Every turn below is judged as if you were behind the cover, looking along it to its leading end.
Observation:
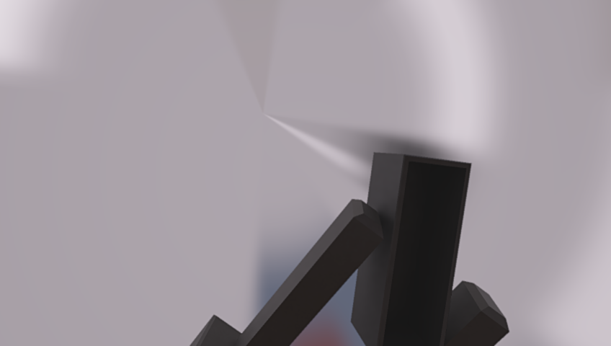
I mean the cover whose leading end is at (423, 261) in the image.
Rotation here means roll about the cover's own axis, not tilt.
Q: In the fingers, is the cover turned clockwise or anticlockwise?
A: clockwise
